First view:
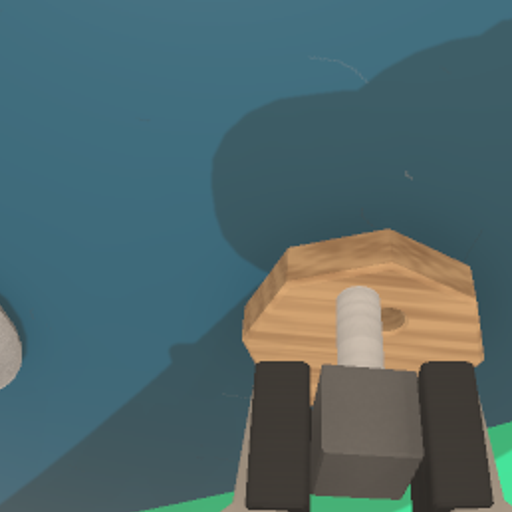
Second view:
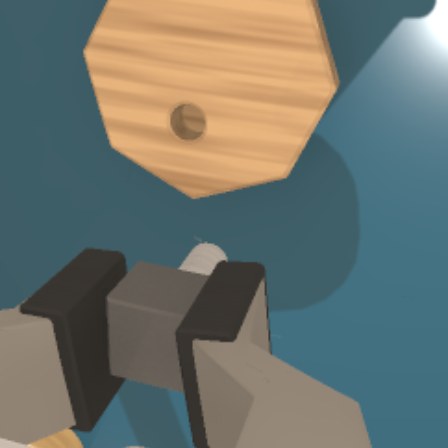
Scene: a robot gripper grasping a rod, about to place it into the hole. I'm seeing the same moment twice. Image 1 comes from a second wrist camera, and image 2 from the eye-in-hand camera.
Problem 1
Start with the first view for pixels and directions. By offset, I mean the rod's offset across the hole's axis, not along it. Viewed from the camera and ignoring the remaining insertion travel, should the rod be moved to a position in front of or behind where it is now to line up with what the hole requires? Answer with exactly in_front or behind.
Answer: behind
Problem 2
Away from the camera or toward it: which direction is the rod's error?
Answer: Toward the camera.
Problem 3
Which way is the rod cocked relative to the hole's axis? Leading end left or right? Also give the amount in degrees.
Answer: 0.0°
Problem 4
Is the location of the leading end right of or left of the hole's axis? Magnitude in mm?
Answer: Left, 6 mm
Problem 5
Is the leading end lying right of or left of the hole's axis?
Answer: Left
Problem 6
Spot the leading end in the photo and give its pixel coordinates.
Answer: [358, 301]
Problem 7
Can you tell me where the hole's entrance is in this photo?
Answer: [386, 322]
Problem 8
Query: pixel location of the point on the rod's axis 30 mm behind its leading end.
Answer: [363, 445]
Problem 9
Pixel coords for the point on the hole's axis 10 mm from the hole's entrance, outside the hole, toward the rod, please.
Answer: [389, 357]
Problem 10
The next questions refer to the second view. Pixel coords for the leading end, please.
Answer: [208, 260]
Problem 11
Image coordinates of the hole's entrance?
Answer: [186, 123]
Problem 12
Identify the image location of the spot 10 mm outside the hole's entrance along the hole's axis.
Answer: [172, 133]
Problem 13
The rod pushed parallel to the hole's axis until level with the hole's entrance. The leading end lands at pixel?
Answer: [227, 232]
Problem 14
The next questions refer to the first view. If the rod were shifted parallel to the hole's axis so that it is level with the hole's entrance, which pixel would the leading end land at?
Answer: [355, 239]
